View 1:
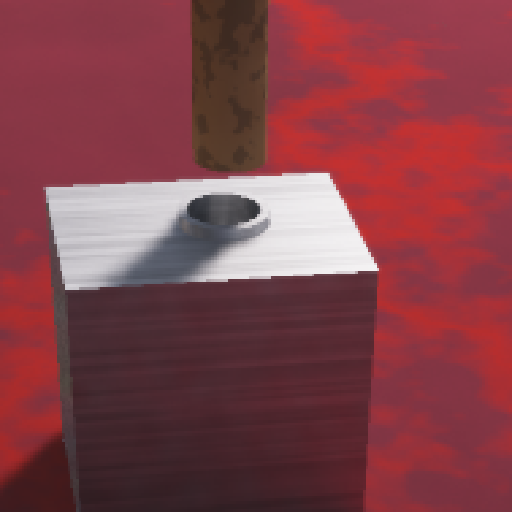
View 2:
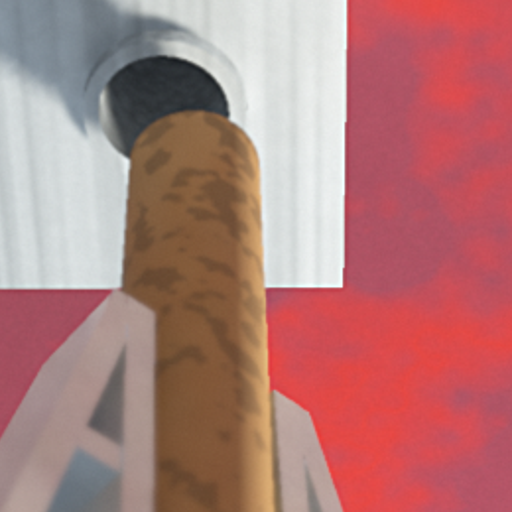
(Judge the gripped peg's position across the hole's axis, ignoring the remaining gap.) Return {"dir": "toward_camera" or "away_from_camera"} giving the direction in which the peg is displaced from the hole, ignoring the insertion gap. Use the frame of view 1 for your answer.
{"dir": "away_from_camera"}
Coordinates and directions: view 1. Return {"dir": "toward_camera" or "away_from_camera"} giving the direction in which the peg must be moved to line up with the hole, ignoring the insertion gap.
{"dir": "toward_camera"}
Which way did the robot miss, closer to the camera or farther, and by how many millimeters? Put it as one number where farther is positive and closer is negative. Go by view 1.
+3 mm
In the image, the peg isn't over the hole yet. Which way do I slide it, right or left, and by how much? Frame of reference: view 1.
Left, 1 mm
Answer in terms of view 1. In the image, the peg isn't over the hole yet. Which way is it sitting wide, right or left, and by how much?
Right, 1 mm
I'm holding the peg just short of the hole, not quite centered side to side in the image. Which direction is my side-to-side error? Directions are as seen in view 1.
Rightward.
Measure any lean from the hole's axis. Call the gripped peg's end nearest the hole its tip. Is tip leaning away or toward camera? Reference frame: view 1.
toward
